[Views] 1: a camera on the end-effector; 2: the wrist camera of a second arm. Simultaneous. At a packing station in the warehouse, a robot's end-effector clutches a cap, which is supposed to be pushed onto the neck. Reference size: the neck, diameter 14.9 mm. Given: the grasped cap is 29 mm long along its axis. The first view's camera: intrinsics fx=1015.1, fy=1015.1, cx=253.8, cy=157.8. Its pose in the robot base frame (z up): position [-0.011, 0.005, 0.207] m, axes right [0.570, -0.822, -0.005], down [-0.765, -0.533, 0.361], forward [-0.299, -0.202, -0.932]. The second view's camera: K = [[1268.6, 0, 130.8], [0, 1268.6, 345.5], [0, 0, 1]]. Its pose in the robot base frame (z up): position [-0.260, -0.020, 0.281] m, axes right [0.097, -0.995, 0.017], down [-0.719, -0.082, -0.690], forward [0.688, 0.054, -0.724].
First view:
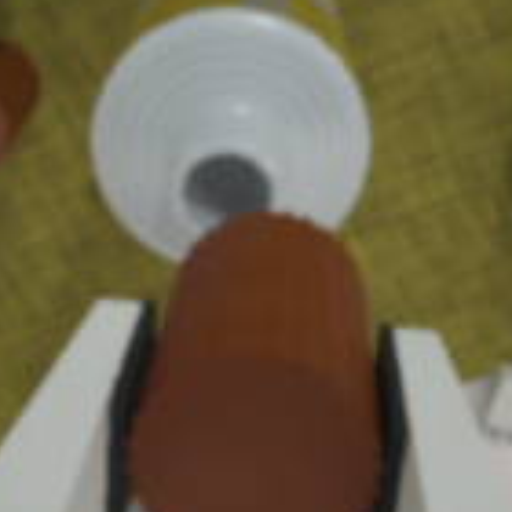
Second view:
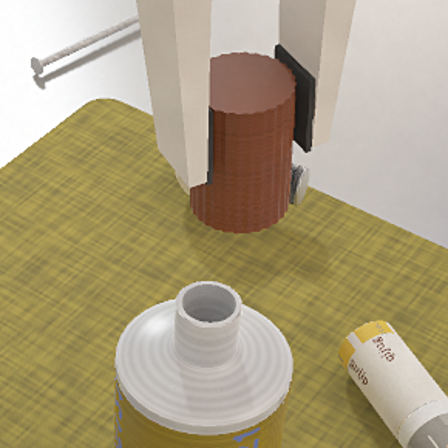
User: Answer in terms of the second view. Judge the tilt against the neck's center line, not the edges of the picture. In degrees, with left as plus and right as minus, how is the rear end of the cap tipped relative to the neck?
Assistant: +4°
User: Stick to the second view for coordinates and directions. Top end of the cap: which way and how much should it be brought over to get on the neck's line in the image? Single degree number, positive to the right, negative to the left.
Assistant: 4°
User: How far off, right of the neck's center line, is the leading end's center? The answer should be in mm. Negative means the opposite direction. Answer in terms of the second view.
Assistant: 4
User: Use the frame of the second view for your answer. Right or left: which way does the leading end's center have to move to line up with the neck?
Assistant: left
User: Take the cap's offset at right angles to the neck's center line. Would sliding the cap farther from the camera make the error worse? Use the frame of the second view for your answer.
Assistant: Yes
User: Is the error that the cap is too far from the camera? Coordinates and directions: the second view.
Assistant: Yes
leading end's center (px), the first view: [269, 298]
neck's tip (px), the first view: [226, 196]
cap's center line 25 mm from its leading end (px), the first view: [256, 434]
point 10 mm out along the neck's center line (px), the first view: [224, 228]
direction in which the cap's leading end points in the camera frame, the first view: [0.06, -0.33, 0.94]
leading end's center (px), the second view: [239, 201]
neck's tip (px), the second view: [208, 303]
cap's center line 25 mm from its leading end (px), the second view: [241, 101]
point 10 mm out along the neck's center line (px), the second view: [211, 270]
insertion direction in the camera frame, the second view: [-0.02, 0.69, 0.72]
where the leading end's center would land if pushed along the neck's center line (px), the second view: [229, 295]
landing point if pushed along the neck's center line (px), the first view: [267, 197]
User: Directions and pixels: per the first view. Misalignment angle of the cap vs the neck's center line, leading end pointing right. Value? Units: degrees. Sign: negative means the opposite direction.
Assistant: 3
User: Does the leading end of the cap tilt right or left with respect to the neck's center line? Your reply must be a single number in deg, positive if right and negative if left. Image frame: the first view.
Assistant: 3
